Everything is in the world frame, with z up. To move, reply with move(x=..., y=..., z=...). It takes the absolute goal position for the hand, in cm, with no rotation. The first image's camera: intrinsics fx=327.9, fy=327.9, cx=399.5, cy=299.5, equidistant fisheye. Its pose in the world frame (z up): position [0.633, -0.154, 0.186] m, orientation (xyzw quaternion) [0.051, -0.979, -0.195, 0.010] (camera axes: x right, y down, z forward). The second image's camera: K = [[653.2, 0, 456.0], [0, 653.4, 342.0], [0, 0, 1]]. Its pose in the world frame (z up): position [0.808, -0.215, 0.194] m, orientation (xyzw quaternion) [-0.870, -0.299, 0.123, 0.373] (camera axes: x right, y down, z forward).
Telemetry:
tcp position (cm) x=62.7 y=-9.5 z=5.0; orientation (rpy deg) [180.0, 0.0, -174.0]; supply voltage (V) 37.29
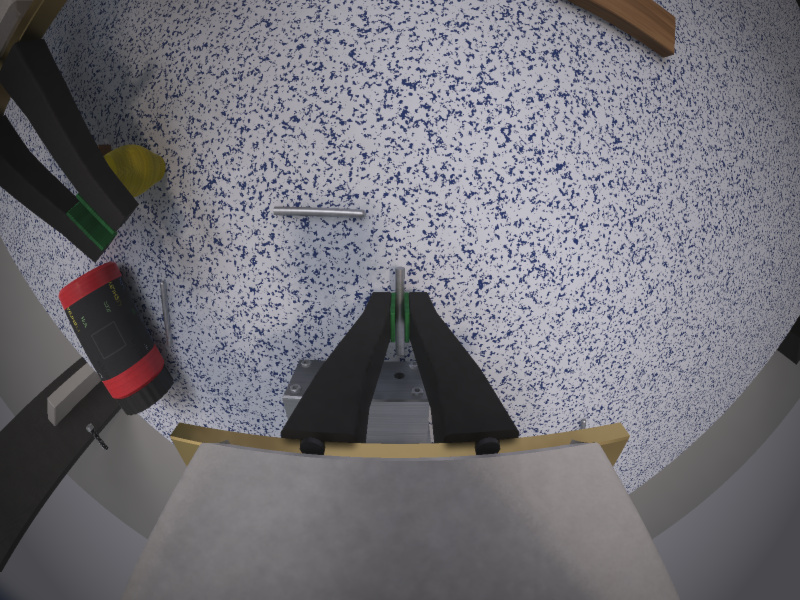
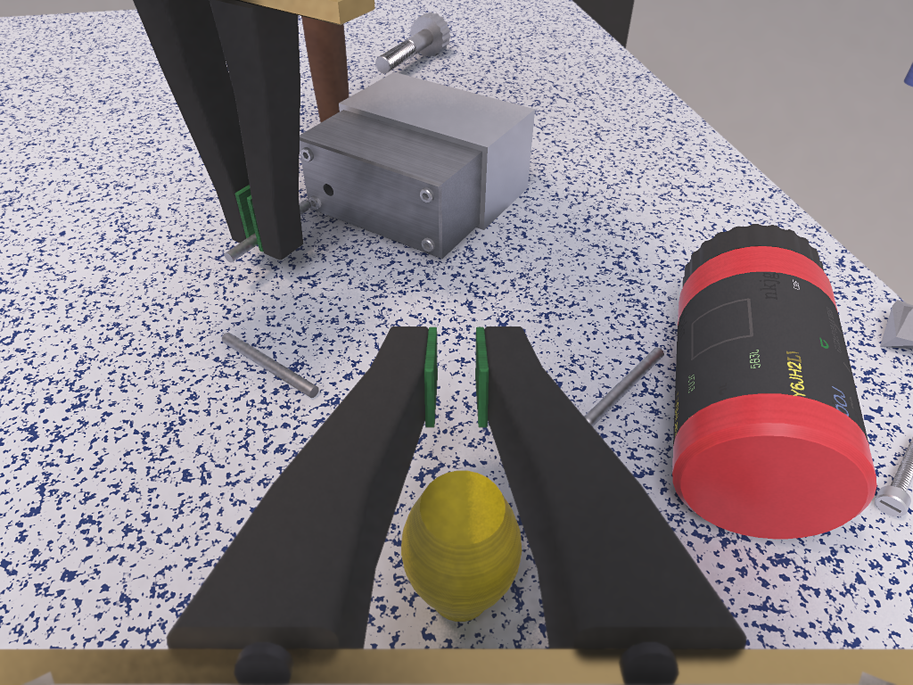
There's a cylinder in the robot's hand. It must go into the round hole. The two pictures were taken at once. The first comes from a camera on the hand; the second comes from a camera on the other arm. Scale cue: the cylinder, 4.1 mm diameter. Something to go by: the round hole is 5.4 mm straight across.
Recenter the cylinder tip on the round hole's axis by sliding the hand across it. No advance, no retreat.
move(x=62.7, y=-9.5, z=5.0)

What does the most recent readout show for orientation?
[180.0, 0.0, -174.0]
